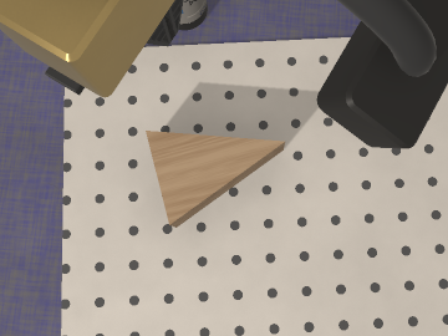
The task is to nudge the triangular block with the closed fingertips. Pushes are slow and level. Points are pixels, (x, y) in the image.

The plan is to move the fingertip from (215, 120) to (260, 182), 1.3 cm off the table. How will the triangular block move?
It slides, and turns clockwise by about 40° (seen from above).
